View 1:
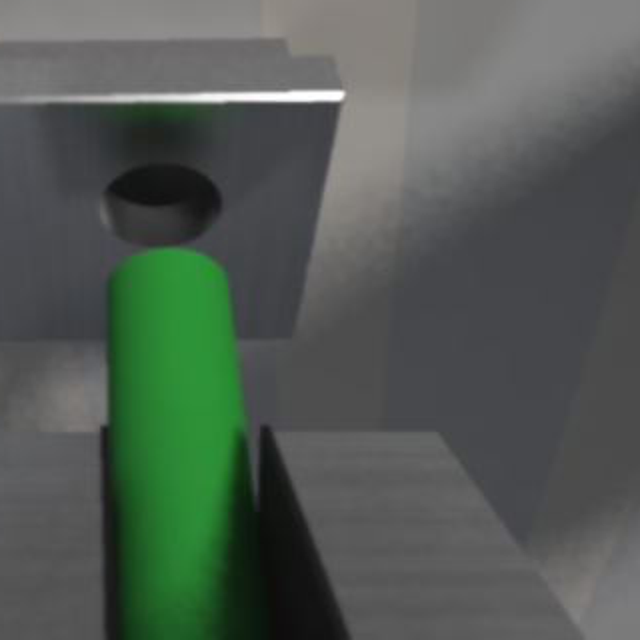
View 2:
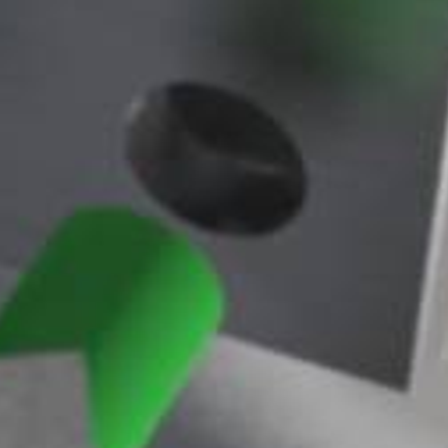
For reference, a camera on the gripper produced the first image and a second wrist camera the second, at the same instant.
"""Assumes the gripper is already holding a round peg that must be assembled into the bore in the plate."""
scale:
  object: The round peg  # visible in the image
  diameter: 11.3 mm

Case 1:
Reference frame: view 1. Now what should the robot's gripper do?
It's lined up and straight, so push it straight in.
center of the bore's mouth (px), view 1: (160, 207)
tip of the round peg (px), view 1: (166, 288)
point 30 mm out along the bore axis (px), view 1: (179, 484)
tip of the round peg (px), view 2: (135, 278)
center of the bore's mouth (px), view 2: (212, 162)
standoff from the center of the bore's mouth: 10.2 mm
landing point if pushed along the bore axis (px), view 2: (210, 162)
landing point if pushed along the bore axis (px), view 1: (160, 208)
